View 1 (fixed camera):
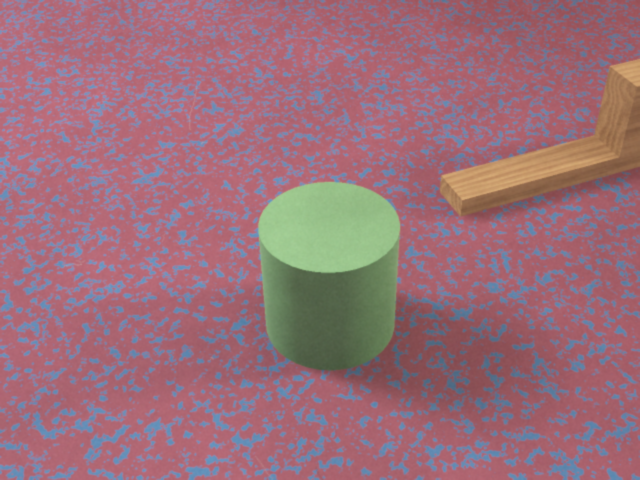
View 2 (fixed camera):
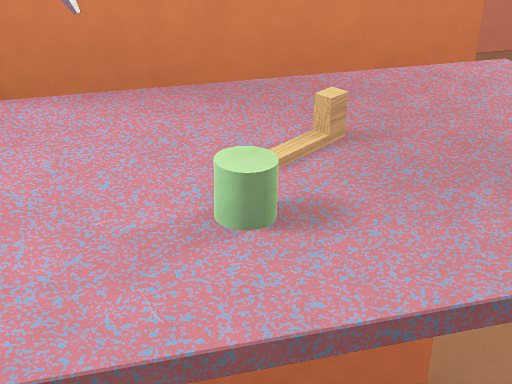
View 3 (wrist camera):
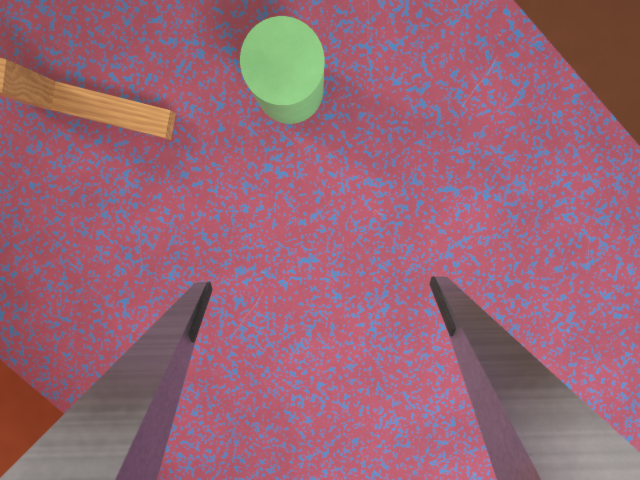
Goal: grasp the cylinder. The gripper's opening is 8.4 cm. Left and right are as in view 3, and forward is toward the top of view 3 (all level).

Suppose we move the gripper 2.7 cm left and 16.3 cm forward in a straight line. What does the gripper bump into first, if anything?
Nothing
